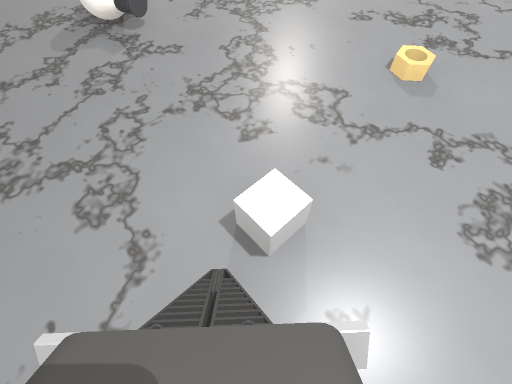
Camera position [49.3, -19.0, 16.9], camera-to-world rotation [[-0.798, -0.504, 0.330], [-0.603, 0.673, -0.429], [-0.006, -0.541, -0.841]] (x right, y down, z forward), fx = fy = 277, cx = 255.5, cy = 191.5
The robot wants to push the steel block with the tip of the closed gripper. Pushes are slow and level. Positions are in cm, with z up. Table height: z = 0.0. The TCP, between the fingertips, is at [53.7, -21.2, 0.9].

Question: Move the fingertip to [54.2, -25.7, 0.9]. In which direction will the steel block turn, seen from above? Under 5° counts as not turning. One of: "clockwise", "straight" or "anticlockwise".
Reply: clockwise
